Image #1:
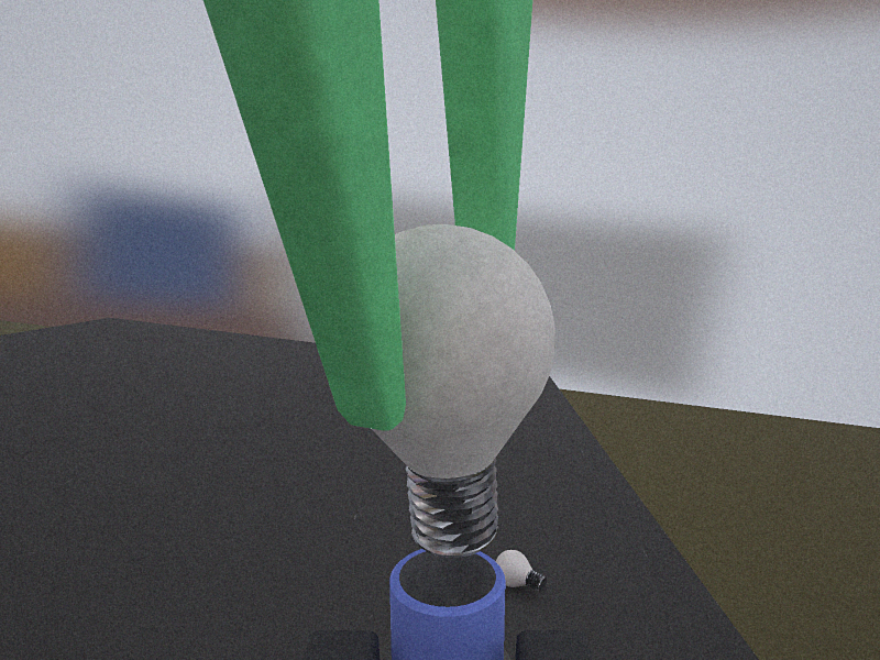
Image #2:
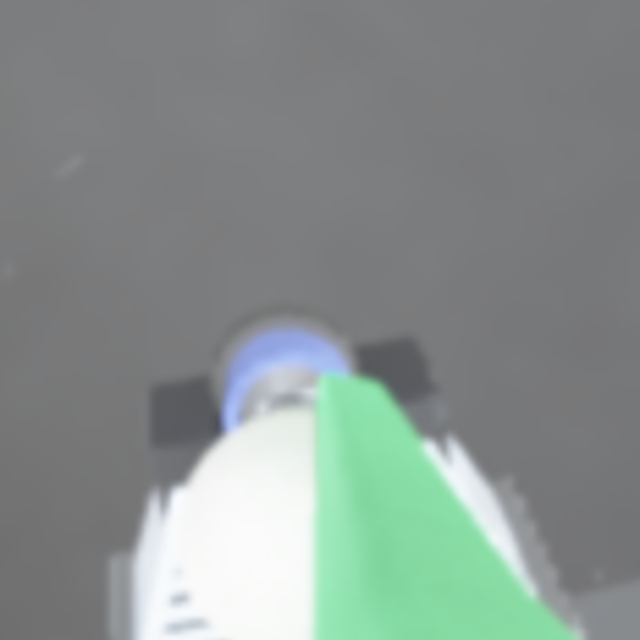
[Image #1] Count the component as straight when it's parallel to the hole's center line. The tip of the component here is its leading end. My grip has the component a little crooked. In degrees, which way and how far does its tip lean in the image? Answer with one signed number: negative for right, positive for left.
-4°
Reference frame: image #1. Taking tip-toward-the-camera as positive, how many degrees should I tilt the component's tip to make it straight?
8 degrees
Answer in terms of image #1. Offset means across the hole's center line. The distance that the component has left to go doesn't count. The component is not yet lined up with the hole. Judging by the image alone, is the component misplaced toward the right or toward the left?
Toward the right
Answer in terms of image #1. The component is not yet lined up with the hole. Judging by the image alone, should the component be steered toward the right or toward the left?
Toward the left
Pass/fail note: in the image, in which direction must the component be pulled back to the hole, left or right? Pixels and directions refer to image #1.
Left
